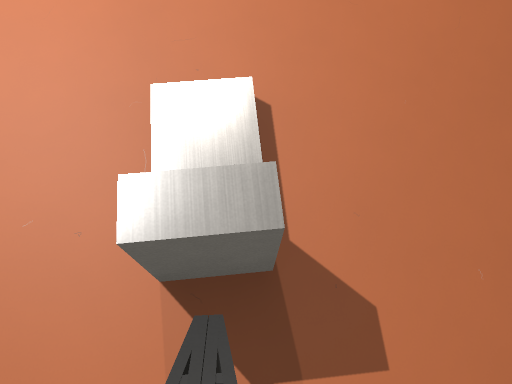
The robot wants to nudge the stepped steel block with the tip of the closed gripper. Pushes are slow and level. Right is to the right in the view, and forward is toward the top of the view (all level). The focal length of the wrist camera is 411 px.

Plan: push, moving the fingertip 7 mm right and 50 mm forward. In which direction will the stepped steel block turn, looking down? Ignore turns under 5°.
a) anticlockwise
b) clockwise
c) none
a

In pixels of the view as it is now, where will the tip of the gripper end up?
(237, 164)

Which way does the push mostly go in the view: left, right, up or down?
up

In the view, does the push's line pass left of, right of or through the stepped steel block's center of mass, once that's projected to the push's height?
Right of it

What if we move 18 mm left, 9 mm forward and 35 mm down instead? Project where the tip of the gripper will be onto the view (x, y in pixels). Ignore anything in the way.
(167, 310)
